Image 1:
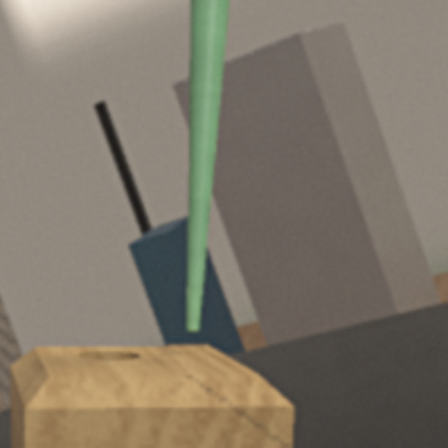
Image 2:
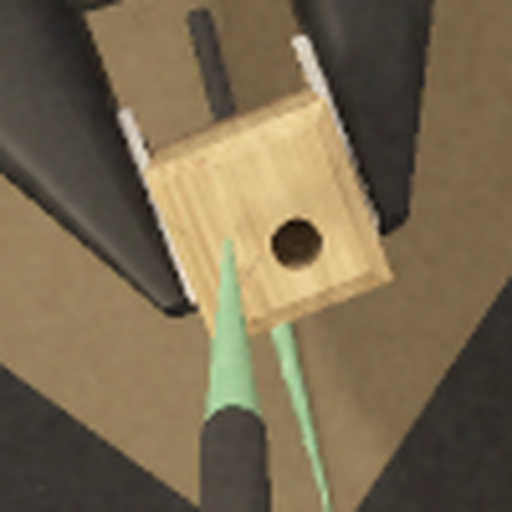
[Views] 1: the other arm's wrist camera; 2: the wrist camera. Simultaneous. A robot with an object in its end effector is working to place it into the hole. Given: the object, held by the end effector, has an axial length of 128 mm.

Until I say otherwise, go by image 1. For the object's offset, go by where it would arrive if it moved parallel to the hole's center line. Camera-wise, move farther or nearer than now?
Farther

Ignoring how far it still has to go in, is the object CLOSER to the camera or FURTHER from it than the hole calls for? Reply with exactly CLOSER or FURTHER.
CLOSER

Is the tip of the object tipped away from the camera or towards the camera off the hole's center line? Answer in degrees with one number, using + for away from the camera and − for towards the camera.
-13

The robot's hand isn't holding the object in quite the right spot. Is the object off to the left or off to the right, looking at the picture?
It's off to the right.

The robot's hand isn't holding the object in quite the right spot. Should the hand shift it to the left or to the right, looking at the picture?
It should shift it to the left.

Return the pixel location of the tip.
(192, 330)

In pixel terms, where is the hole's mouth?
(108, 355)

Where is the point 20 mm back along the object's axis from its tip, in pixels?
(203, 123)

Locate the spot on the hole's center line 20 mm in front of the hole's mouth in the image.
(109, 148)

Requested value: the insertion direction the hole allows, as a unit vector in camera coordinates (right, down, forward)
[0.01, 1.00, 0.09]

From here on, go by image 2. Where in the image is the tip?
(227, 242)

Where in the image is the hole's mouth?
(297, 244)

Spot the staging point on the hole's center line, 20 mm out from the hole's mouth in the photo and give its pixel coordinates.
(306, 265)

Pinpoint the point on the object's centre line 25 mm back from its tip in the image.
(230, 324)

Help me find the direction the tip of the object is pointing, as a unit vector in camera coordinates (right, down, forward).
[-0.02, -0.51, 0.86]

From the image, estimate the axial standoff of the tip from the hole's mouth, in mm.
2.9

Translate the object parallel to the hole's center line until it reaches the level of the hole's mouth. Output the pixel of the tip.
(227, 239)

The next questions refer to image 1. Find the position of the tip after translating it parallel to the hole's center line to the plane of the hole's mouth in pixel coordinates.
(192, 360)
